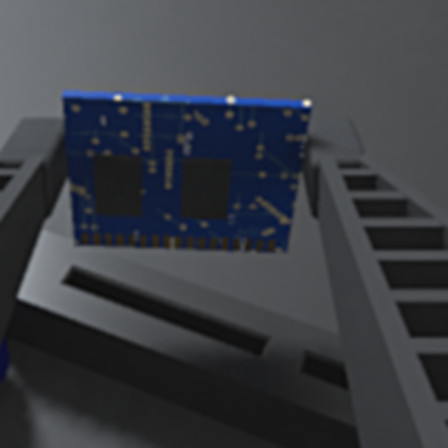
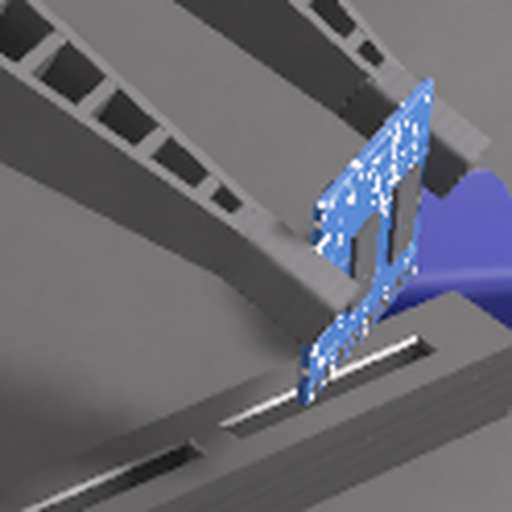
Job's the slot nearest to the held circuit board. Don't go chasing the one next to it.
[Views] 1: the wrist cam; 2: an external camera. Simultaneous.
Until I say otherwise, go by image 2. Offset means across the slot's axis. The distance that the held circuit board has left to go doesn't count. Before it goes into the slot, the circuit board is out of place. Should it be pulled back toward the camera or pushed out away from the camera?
Pushed out
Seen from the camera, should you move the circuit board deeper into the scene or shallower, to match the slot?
Deeper
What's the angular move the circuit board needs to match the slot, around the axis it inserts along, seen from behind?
23 degrees clockwise
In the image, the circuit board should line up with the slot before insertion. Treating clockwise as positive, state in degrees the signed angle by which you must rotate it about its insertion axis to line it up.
+23°
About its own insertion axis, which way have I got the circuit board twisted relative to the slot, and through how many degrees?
Counterclockwise, through 23 degrees.
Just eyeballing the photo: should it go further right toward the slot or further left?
It should go further left.
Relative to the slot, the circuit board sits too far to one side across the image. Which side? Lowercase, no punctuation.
right
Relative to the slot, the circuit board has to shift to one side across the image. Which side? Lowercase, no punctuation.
left
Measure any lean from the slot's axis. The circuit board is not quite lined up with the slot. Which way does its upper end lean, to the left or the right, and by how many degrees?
To the left, 3°
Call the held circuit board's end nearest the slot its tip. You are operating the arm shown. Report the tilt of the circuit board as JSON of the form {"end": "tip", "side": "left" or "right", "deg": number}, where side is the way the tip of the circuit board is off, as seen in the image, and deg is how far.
{"end": "tip", "side": "right", "deg": 3}
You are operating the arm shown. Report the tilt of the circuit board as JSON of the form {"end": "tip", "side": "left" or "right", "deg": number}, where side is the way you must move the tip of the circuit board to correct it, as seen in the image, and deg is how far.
{"end": "tip", "side": "left", "deg": 3}
